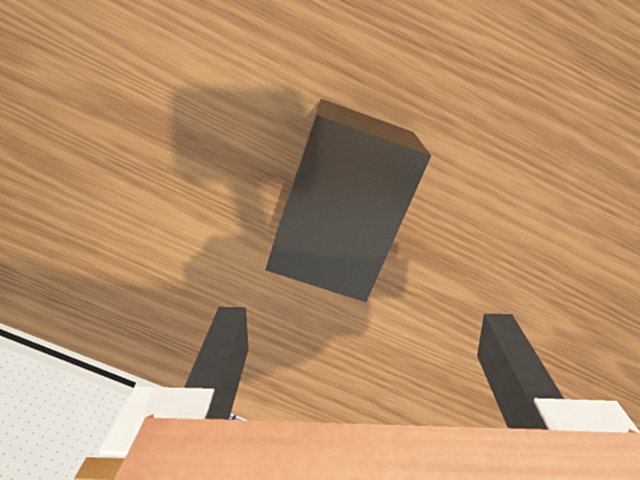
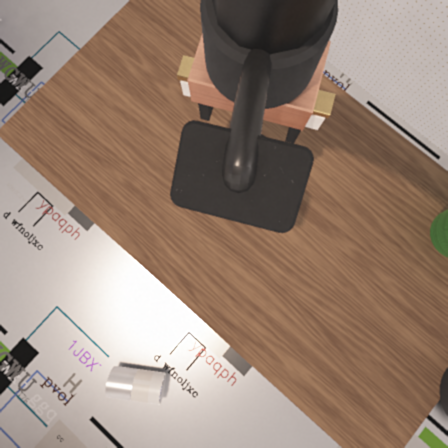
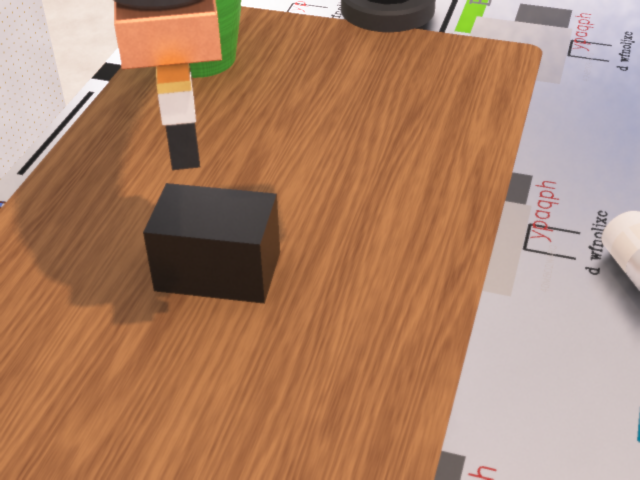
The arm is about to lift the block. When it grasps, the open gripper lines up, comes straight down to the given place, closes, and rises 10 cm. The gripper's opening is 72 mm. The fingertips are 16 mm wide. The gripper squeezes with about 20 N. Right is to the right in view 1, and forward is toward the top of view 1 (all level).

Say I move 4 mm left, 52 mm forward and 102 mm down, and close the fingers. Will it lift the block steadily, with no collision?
No
